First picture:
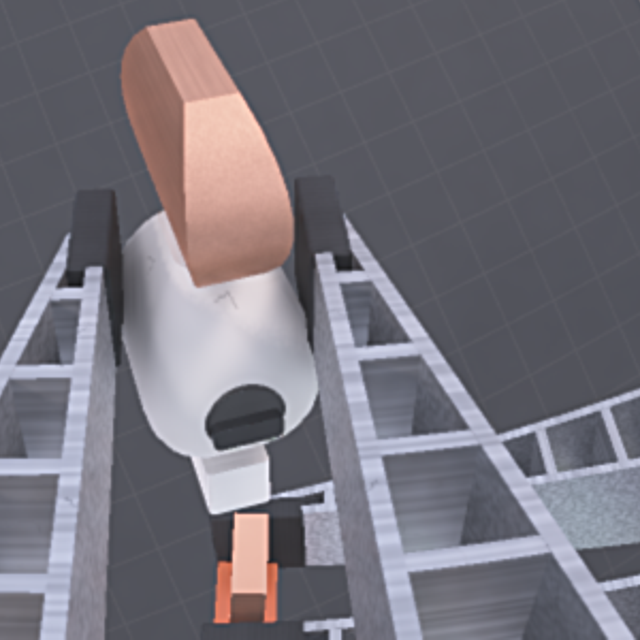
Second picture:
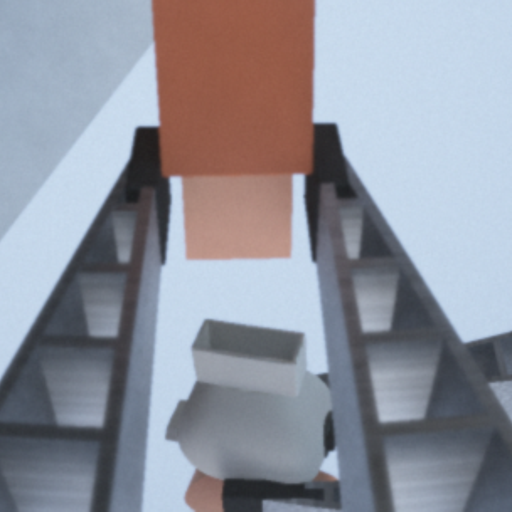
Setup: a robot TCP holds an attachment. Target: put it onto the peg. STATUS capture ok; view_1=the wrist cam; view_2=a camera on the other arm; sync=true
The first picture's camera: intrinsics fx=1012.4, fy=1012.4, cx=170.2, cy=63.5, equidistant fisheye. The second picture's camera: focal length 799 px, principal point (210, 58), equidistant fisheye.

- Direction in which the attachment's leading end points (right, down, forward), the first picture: [0.08, 0.88, 0.47]
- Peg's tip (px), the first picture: (250, 552)
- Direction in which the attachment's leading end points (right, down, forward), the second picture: [-0.10, -0.90, -0.43]
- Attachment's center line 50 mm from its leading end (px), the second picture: (260, 456)
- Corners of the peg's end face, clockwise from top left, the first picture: (234, 513), (267, 514), (266, 593), (231, 592)
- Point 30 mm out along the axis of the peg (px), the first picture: (256, 461)
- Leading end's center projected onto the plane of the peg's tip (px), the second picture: (247, 232)
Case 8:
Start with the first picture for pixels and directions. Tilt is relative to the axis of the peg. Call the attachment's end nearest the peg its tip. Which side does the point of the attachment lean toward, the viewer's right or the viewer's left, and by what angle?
The viewer's right, 4°
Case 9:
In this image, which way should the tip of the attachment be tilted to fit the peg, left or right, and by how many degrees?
Left, 4 degrees
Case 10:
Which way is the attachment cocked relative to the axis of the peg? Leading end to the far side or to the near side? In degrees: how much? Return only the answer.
Far side, 4°
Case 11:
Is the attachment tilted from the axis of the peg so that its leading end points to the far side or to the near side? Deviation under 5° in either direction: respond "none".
none
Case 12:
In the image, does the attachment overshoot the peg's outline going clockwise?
No.
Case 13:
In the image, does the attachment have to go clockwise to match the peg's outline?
Yes.
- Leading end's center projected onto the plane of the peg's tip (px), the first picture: (218, 558)
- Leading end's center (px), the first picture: (222, 457)
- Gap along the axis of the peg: 3.3 cm
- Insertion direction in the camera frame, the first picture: [0.01, 0.91, 0.41]
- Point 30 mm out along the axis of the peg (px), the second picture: (240, 349)
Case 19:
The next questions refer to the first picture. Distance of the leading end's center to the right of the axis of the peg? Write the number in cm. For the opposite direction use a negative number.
-0.7
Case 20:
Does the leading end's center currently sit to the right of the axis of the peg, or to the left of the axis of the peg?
Left
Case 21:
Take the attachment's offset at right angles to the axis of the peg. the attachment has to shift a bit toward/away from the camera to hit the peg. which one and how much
away, 2 mm
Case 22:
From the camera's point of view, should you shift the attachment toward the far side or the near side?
The far side
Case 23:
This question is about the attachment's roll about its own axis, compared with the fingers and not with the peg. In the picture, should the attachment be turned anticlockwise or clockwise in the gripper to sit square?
clockwise
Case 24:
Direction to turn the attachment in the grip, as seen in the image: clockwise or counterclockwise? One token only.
clockwise
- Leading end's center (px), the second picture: (248, 340)
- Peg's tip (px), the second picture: (238, 249)
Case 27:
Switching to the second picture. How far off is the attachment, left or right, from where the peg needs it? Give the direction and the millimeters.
2 mm right
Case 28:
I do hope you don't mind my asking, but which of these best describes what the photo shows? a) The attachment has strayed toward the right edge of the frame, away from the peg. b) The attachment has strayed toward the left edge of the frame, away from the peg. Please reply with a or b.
a
